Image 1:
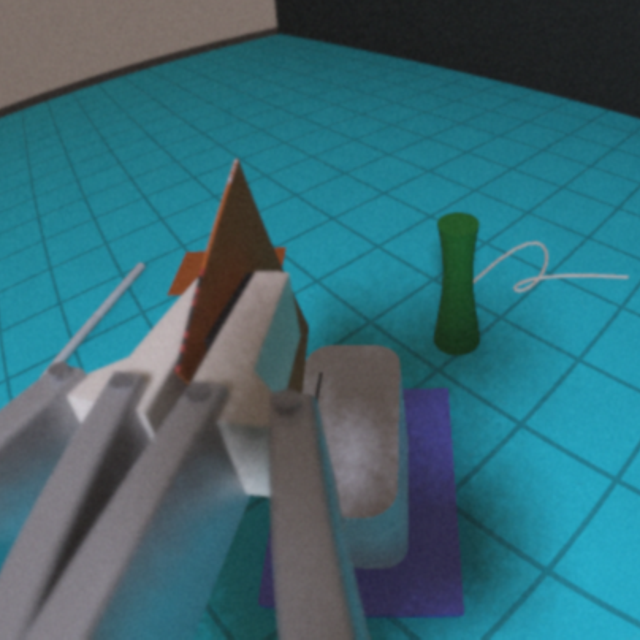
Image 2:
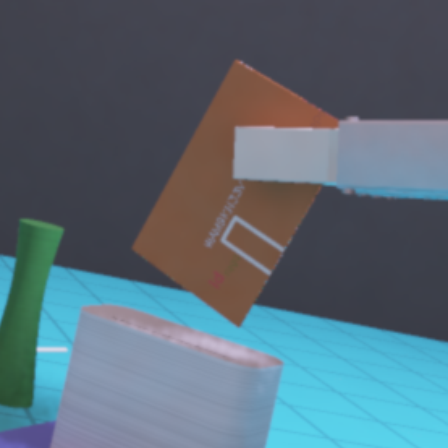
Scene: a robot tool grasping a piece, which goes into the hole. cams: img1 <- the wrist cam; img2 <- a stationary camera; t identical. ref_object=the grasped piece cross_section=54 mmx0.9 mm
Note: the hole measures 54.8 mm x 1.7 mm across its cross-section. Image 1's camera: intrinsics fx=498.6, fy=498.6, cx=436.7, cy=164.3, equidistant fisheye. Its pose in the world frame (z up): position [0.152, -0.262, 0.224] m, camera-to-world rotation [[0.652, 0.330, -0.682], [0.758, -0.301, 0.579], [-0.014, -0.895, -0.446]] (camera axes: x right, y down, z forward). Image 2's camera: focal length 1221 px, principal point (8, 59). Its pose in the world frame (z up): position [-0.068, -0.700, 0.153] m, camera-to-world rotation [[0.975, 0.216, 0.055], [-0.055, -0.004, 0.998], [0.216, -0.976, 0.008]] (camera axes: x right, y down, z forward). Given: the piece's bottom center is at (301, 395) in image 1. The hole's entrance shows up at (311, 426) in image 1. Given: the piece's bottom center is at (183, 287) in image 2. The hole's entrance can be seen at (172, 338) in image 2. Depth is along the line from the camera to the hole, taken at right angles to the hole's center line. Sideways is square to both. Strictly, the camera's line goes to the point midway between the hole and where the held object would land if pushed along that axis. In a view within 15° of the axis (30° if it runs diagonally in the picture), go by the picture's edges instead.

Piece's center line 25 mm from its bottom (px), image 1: (281, 368)
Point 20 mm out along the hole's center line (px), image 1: (301, 395)
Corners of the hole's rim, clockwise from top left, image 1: (318, 373), (322, 373), (304, 488), (300, 488)
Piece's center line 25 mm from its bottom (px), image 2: (214, 232)
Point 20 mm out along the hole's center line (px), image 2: (183, 287)
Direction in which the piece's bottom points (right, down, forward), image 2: [-0.45, 0.88, 0.17]
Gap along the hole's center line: 20 mm
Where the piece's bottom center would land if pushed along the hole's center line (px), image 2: (172, 338)
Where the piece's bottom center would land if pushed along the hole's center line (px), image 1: (312, 426)
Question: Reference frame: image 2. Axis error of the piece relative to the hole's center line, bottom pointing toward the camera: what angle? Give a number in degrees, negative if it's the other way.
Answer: -8.0
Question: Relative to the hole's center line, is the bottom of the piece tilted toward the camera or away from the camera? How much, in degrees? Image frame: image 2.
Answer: 8.0 deg away
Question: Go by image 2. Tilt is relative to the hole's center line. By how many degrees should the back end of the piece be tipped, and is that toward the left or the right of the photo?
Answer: 16.2°, toward the left.
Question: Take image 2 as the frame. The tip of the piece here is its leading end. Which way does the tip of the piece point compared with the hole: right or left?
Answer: Left
